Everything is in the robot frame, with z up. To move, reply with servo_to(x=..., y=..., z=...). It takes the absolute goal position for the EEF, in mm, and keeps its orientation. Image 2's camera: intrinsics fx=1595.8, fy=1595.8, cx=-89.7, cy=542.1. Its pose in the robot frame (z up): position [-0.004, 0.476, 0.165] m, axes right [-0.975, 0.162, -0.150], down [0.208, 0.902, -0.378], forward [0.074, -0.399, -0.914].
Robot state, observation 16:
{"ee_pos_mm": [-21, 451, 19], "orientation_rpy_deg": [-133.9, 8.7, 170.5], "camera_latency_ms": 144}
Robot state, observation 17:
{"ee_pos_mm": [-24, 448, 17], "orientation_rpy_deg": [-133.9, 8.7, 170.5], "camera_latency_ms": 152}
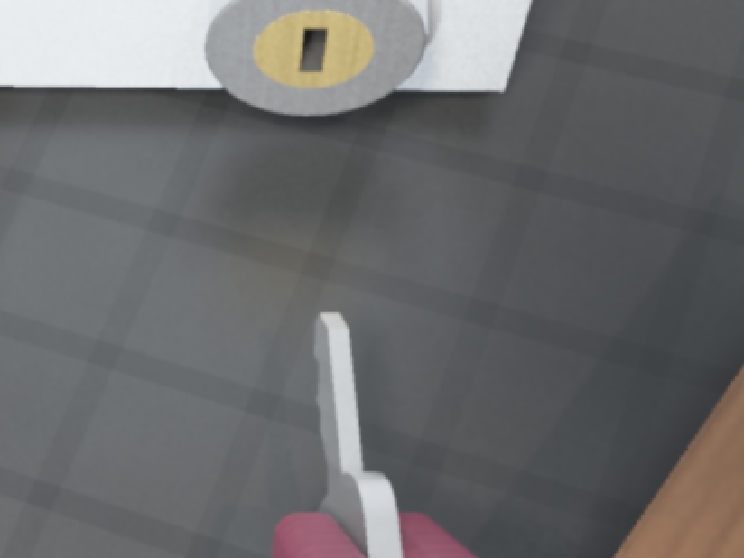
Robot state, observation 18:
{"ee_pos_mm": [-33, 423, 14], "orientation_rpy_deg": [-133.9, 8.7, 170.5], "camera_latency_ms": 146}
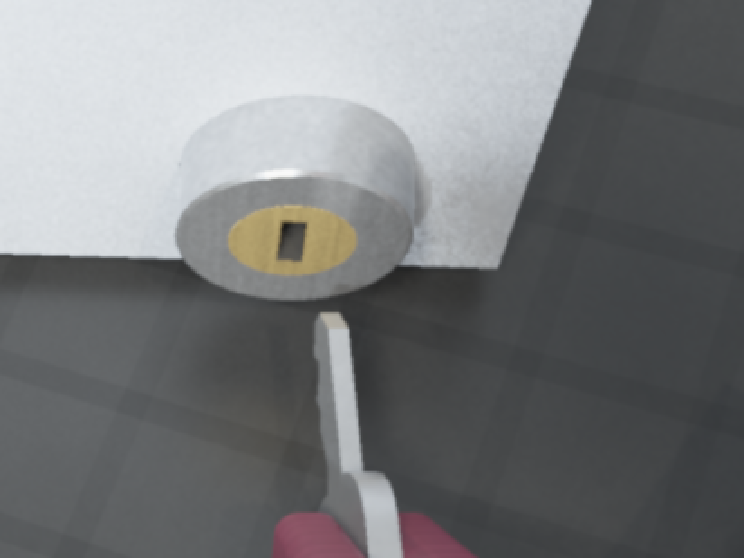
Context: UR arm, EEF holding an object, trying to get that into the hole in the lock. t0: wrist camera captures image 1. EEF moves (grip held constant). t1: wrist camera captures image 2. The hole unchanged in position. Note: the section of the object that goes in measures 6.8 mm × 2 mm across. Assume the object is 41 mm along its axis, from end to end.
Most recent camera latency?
146 ms

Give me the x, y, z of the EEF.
[-33, 423, 14]
